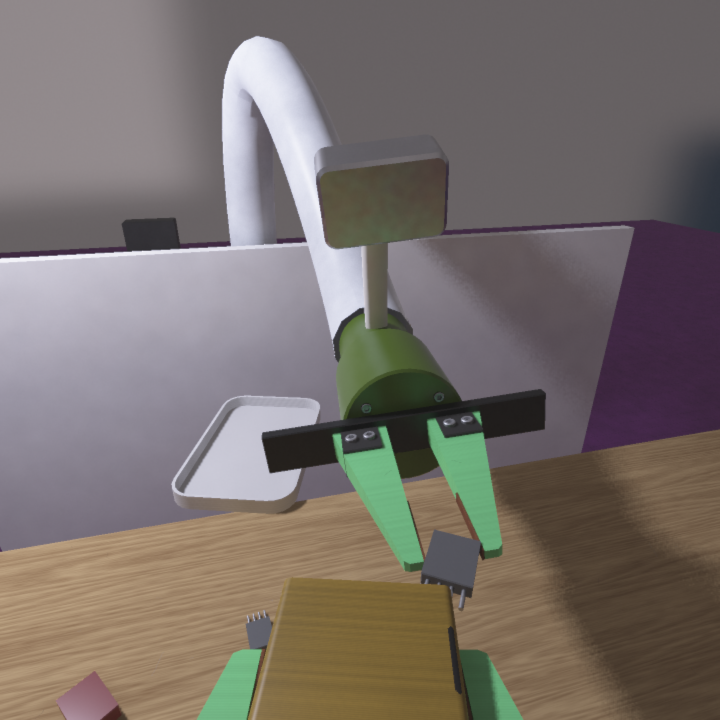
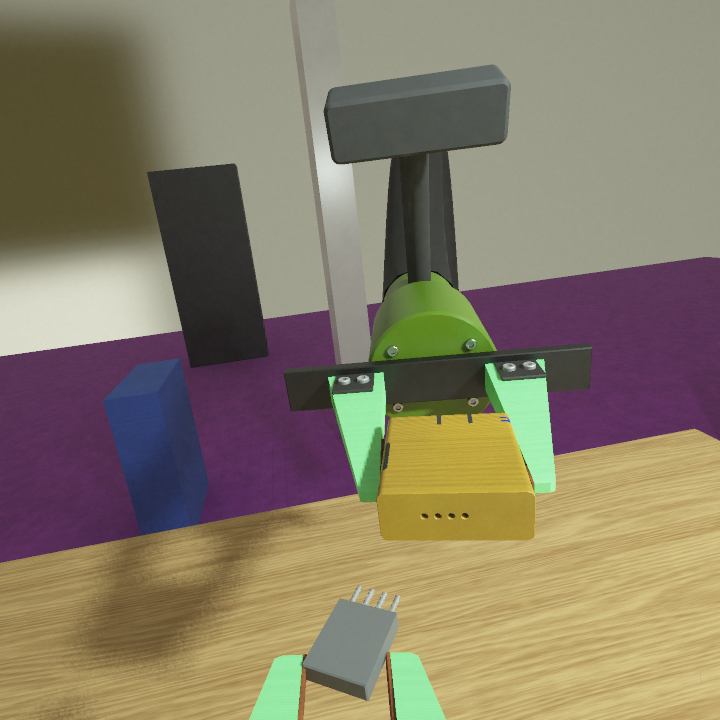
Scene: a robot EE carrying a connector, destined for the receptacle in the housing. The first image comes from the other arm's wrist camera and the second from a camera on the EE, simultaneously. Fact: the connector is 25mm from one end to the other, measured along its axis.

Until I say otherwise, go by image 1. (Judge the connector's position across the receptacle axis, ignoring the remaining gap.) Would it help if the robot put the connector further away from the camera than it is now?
No

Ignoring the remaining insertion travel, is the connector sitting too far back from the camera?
Yes.

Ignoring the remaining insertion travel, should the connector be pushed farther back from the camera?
No.

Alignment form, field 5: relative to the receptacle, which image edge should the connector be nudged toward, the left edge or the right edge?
Left edge

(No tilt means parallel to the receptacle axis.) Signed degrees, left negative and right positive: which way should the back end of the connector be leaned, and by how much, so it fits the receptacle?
-16°

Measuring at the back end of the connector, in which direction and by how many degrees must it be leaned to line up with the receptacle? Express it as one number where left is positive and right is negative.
+16°

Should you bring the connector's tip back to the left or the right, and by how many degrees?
The right, 16°
